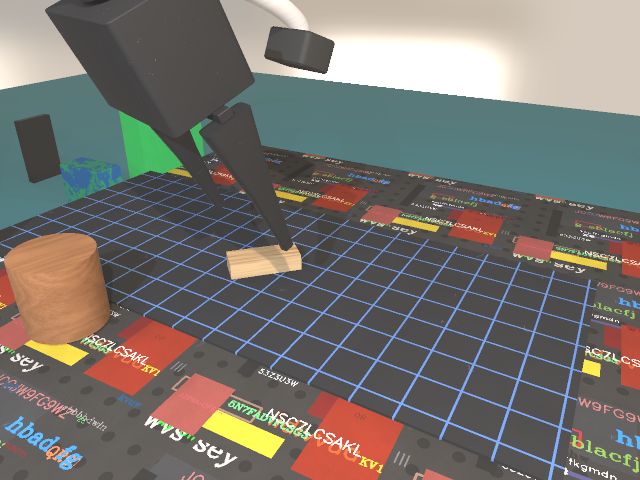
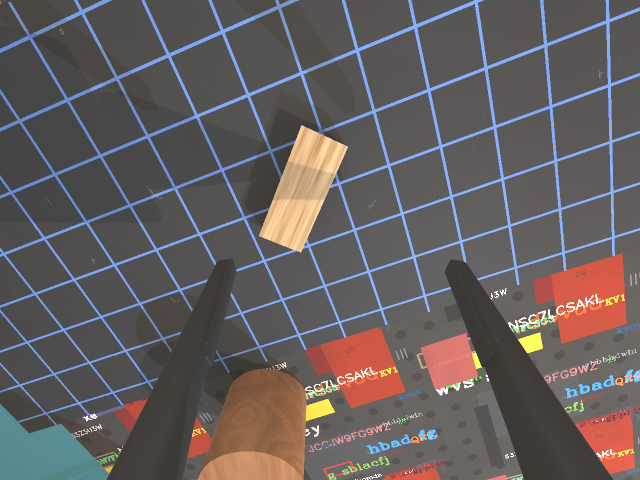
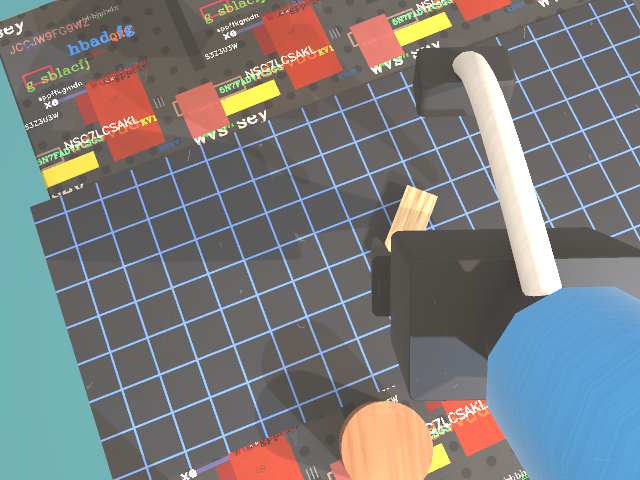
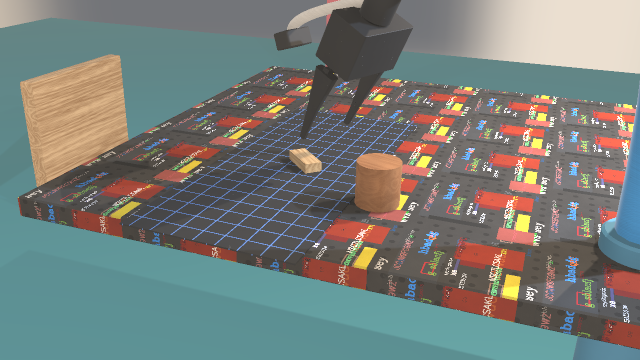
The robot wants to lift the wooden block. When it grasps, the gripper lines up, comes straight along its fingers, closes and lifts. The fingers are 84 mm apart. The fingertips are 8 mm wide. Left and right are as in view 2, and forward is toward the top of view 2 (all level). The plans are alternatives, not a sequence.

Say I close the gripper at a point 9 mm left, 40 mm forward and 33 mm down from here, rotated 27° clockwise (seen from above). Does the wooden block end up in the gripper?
No

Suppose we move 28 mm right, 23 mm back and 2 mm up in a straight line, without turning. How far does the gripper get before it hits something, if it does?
All the way

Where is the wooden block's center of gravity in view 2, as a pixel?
(301, 191)

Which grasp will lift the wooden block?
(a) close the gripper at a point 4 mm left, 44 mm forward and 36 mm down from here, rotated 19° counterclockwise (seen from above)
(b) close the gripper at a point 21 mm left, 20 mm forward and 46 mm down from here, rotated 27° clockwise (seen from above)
(b)

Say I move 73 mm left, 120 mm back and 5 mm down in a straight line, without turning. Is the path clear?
No

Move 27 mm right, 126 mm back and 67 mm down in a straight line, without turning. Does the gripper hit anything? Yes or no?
Yes

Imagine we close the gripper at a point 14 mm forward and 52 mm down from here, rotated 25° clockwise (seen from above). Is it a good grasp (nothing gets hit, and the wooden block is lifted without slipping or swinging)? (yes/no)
no

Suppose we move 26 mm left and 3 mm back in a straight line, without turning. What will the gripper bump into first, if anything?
Nothing

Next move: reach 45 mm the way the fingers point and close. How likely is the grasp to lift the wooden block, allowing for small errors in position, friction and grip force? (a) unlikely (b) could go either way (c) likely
c
